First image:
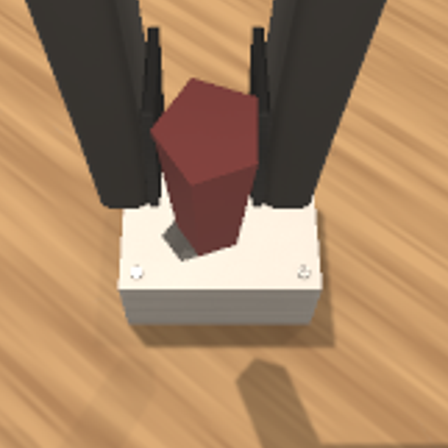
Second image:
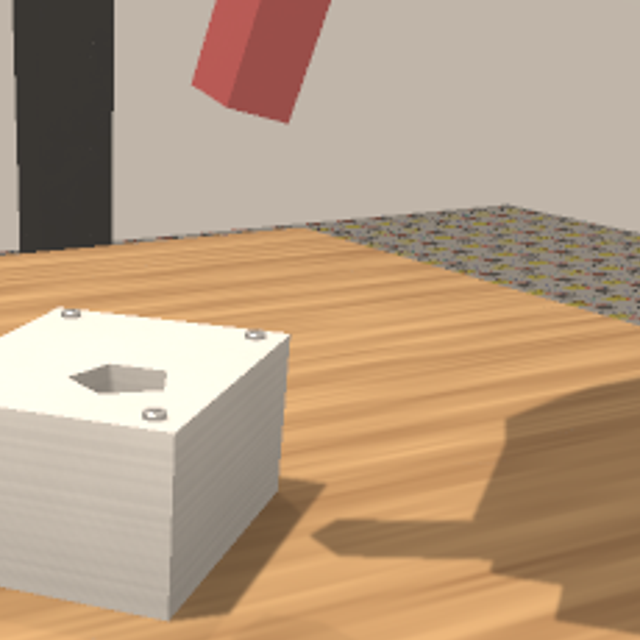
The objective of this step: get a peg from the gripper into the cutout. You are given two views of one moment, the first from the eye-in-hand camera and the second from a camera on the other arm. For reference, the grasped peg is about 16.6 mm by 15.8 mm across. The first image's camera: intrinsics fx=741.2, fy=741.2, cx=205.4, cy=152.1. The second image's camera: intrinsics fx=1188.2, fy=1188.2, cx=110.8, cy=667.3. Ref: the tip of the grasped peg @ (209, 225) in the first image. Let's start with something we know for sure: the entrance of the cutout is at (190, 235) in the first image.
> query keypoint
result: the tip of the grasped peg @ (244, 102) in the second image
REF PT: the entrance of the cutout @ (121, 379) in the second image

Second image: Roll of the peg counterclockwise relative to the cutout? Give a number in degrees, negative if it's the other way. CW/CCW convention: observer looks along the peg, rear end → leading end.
0
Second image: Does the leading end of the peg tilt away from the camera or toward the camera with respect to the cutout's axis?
away
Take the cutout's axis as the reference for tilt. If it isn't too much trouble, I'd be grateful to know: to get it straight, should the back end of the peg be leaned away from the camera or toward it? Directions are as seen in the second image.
Away
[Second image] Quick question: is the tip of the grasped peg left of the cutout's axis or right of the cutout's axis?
right
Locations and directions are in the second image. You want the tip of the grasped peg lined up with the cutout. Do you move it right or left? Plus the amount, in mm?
left, 18.6 mm
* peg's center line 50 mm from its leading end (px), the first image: (209, 185)
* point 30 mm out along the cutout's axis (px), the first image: (188, 192)
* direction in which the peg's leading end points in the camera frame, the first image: [0.01, 0.25, 0.97]
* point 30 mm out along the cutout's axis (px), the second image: (123, 196)
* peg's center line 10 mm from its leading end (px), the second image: (267, 33)
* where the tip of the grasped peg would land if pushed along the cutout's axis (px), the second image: (228, 382)
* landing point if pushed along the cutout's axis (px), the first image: (209, 286)
